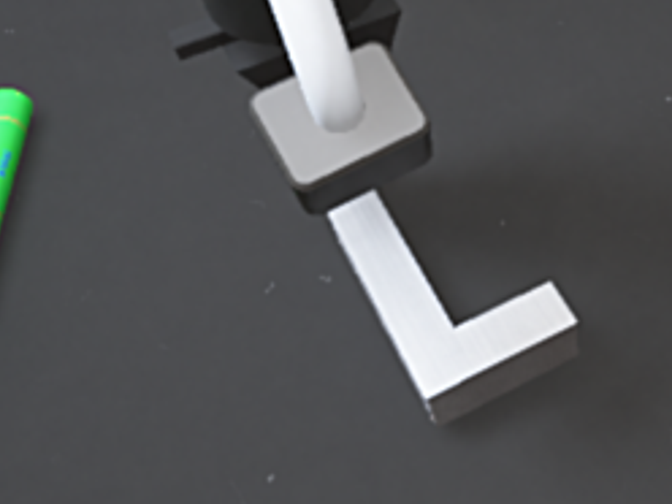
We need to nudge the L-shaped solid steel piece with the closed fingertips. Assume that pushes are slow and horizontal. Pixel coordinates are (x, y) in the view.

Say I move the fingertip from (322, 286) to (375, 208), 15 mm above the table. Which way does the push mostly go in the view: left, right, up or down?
up

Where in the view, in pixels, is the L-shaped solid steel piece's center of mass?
(435, 312)

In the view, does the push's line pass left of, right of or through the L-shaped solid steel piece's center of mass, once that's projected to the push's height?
Left of it

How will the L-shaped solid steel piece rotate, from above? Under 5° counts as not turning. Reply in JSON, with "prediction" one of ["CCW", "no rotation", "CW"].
{"prediction": "CW"}
